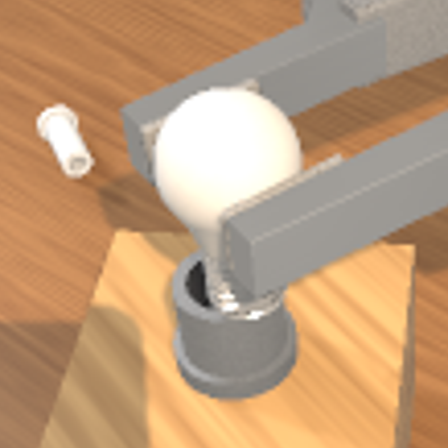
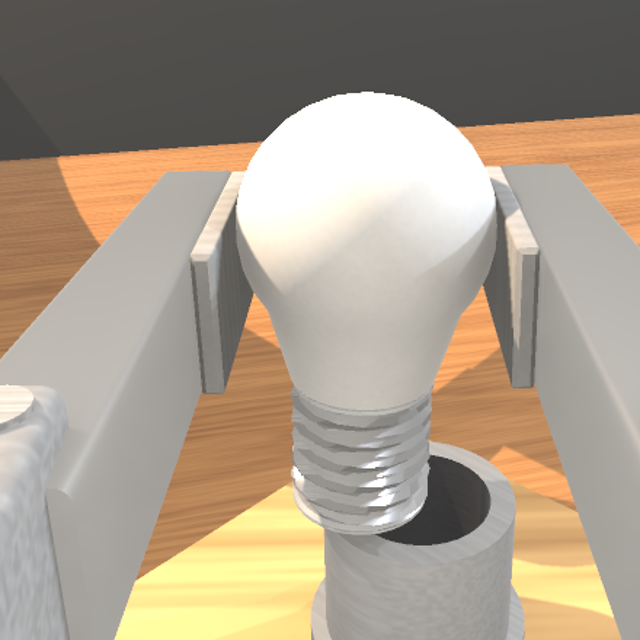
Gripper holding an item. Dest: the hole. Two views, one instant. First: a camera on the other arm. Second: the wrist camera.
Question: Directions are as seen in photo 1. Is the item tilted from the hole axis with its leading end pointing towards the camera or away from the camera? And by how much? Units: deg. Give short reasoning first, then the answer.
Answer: Leading end at (248, 293)
30 mm back along its center line: (231, 184)
If it were straight, that would be at (234, 186)
The difference has a component of 2.7 px away from the camera
At about 3.34 px/mm, that's 2.7 / 3.34 = 0.8 mm
Its back end leans asin(0.8 / 30) = 2° that way, so its leading end points towards the camera
Final answer: Towards, 2°
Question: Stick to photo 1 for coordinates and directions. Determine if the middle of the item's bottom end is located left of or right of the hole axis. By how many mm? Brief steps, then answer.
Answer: Leading end at (248, 293), hole at (226, 280)
Gap along the axis ≈ 1.3 mm
Pushed straight in, it lands at (249, 297)
Its miss has a component of 19.6 px right
Scale that way ≈ 4.69 px/mm
Offset = 19.6 / 4.69 = 4.2 mm
Final answer: Right, 4.2 mm
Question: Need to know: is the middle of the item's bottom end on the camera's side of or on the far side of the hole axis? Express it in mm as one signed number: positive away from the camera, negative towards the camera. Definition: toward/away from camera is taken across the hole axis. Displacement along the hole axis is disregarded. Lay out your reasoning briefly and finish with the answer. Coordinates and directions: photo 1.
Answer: Photo 1: leading end at (248, 293), hole at (226, 280)
Photo 2: leading end at (359, 493), hole at (418, 496)
Let g be the gap along the axis, d the offset away from photo 1's camera, and s the offset to the right in photo 1
s ≈ 4.2 mm
In photo 1 it looks -3.4 mm out along the axis: 0.71 g + 0.71 d - 0.01 s = -3.4
In photo 2 it looks 0.2 mm out along the axis: 0.8 g - 0.23 d - 0.56 s = 0.2
Solving: g = 1.4 mm, d = -6.2 mm
Final answer: -6.2
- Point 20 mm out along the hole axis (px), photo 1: (216, 211)
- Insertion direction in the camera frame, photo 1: [0.02, 0.74, 0.68]
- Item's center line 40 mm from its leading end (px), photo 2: (367, 182)
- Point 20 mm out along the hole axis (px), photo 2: (421, 353)
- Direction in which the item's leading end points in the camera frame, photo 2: [-0.03, 0.95, 0.32]
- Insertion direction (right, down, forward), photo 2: [0.00, 0.95, 0.33]
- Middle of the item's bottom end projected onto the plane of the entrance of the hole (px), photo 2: (359, 501)
